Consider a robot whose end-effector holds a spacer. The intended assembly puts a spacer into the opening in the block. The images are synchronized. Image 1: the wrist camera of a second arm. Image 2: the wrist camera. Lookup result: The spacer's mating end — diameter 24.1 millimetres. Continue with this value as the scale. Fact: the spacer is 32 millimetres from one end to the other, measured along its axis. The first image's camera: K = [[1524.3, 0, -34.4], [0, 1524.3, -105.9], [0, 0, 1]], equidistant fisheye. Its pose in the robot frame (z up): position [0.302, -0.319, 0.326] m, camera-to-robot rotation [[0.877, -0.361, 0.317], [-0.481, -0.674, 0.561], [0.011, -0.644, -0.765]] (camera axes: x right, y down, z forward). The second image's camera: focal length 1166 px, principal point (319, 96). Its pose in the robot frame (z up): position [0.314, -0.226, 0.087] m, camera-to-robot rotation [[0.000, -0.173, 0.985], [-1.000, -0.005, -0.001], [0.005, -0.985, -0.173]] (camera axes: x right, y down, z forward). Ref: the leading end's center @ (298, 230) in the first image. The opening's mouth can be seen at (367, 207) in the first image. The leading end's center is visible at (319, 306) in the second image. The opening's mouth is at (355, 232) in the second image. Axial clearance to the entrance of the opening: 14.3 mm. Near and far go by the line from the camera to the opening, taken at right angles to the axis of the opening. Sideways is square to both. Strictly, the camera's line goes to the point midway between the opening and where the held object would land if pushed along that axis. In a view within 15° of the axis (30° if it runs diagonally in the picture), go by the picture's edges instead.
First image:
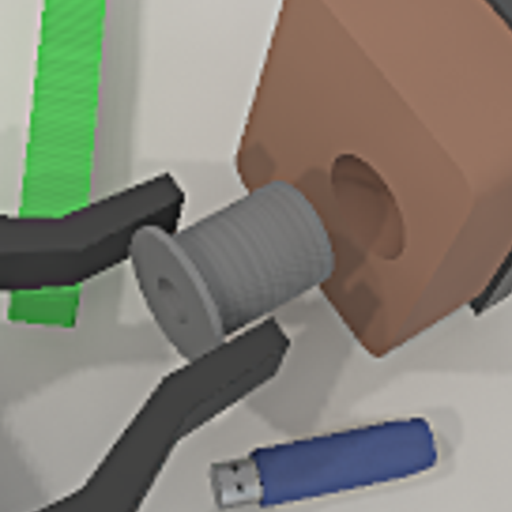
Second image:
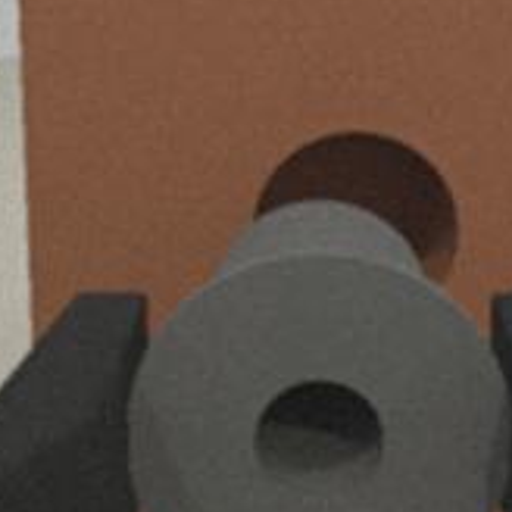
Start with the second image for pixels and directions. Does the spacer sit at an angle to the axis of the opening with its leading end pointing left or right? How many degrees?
0 deg
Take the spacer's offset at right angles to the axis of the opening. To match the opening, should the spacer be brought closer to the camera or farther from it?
Closer
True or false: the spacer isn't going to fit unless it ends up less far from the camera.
True
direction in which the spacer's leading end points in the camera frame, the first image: [0.88, -0.36, 0.32]
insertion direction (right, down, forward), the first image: [0.88, -0.36, 0.32]
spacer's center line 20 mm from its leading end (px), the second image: (319, 380)
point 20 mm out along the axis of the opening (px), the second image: (361, 287)
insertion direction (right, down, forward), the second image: [0.00, -0.17, 0.98]
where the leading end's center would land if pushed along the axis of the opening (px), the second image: (319, 265)
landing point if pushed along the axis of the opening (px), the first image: (351, 201)
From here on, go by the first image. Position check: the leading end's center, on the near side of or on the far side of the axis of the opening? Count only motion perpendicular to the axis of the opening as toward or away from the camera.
far side
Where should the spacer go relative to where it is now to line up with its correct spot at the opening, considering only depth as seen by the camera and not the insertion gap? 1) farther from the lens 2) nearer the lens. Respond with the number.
2
